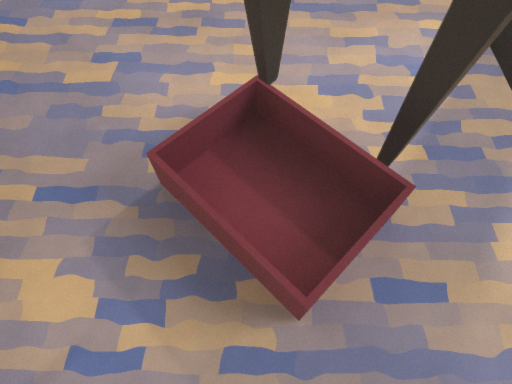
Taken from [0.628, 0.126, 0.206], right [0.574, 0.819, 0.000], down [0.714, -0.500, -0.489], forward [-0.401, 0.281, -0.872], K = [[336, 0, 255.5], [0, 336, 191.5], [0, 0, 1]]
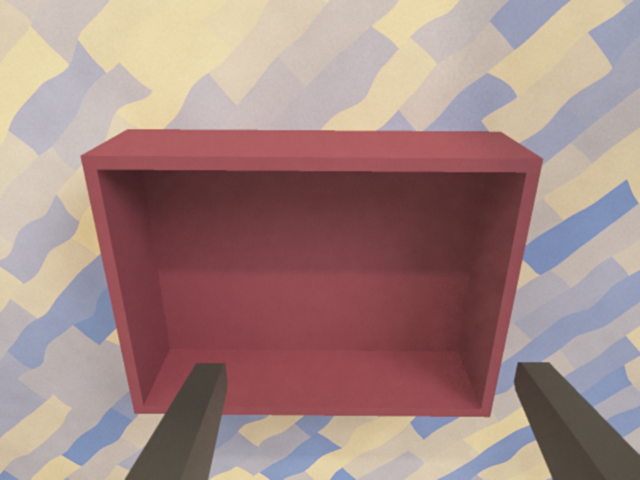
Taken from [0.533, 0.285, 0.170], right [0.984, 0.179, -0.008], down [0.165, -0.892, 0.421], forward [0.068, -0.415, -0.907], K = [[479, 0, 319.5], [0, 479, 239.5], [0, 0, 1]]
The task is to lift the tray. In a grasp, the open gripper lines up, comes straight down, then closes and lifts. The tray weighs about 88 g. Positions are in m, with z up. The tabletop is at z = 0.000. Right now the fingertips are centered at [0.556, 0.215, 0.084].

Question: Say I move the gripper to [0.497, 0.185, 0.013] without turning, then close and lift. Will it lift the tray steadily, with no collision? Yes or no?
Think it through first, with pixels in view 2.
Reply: Open fingertips: [98, 284] and [269, 283]
Their height above the table: 0.013 m
Way in: clear.
The fingers overlap it by 0.023 m from their tips.
Width at the pads: 0.003 m
Once gripped, the pads press on it head-on.
Weight: about 88 g
Center of mass: [313, 268], 0.064 m horizontally from the middle of where it's gripped
The pads can hold that.
Answer: Yes

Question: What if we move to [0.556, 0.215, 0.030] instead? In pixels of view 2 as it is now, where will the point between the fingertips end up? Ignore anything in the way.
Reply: [356, 261]

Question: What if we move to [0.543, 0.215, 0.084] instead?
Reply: [312, 363]
